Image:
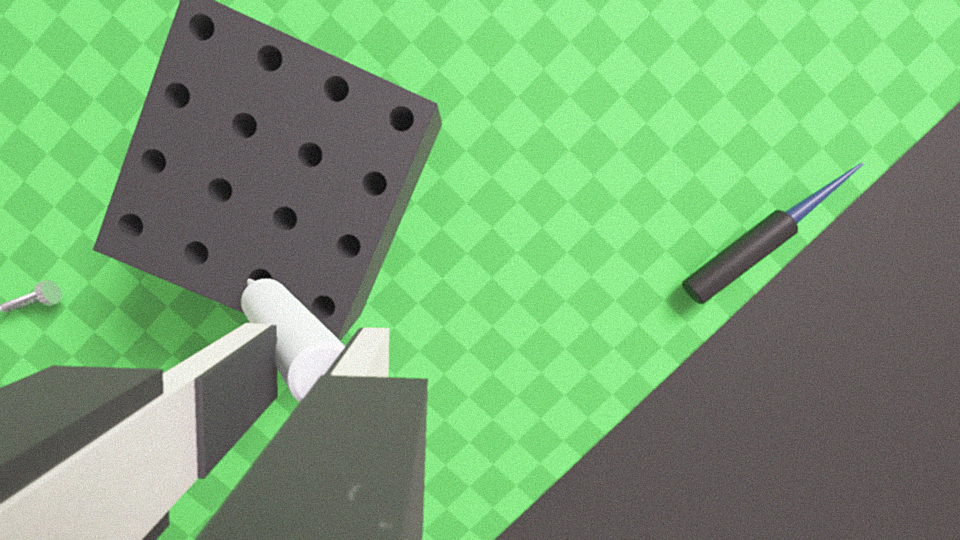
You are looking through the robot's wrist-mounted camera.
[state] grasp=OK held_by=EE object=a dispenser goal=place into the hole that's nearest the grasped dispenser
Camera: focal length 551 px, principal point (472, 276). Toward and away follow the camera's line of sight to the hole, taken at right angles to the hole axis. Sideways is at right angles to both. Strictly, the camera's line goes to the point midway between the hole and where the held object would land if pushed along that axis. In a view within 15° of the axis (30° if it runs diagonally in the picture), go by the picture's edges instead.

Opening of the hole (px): (260, 280)
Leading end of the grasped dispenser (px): (249, 281)
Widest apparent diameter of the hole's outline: 25 px
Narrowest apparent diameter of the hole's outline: 23 px
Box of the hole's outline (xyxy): [248, 268, 272, 292]
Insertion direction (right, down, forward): [-0.02, -0.15, 0.99]
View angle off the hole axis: 22°
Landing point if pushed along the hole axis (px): (256, 278)
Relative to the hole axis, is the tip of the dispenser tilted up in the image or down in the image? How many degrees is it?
Up, 13°
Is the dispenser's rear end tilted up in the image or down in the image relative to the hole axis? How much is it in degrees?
Down, 13°
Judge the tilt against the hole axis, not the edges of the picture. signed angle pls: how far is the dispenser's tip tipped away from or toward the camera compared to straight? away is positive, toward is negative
+25°
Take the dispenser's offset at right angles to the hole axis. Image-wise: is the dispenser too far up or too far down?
Too far up
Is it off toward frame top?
Yes
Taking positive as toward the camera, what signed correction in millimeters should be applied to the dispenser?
+1.1 mm
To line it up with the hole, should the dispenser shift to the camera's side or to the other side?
the camera's side
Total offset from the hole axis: 1.7 mm
